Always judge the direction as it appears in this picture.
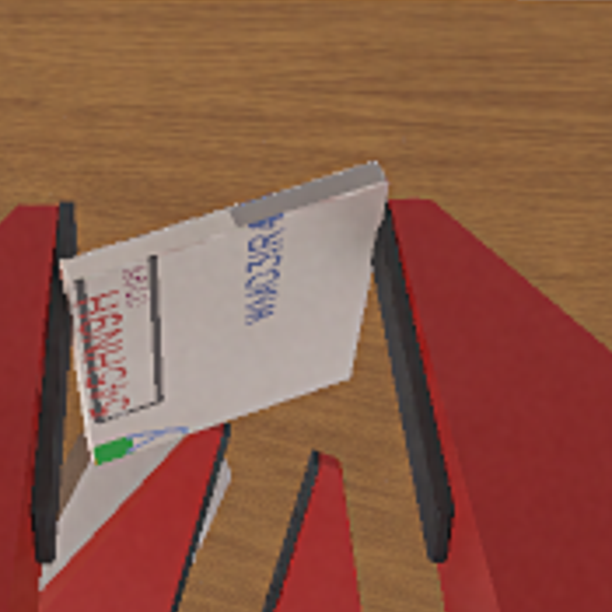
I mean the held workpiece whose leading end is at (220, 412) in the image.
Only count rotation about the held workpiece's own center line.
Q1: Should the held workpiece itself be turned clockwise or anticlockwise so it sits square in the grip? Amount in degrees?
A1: 20° clockwise
